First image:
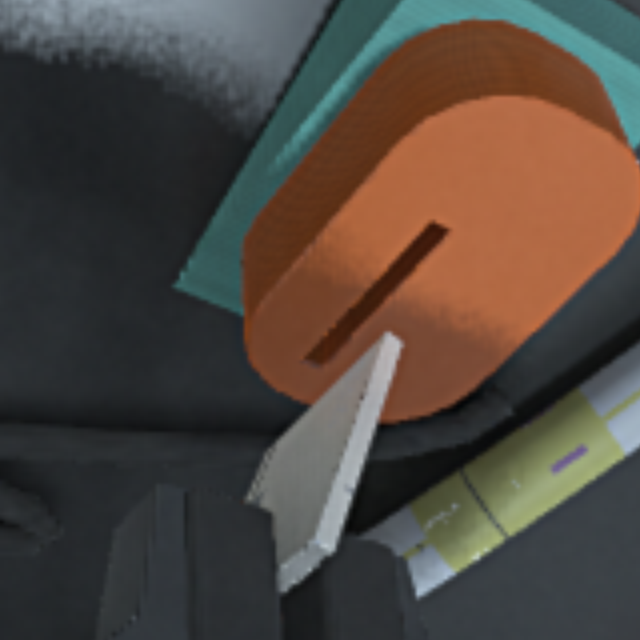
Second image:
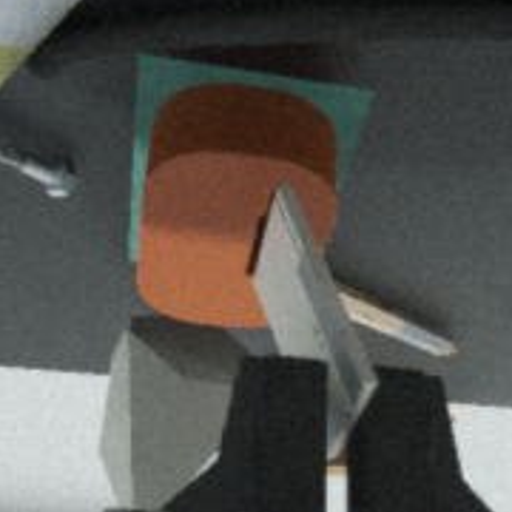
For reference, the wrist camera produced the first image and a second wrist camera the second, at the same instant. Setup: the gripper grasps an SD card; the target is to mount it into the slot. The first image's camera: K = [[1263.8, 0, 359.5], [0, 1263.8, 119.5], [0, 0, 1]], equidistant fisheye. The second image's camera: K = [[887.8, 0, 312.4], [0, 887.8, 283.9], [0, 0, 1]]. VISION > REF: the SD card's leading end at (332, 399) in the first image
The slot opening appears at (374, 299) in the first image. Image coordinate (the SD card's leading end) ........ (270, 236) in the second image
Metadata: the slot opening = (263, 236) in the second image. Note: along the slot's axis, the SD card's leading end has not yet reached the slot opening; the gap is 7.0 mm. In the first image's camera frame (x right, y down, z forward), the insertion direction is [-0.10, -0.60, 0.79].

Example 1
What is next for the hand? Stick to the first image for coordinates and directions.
Tilt the SD card's rear end 17° right and 13° farther from the camera, pivoting on its leading end. Shift the SD card 6.2 mm right and 7.6 mm closer to the camera. Then push it straight in.
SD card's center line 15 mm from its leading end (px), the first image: (298, 487)
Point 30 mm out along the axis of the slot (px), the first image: (410, 523)
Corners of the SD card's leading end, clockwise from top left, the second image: (276, 186), (290, 183), (264, 278), (252, 281)
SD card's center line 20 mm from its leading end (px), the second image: (317, 349)
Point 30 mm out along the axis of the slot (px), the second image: (254, 403)
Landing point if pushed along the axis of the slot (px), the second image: (272, 199)
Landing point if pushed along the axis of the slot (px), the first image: (326, 352)
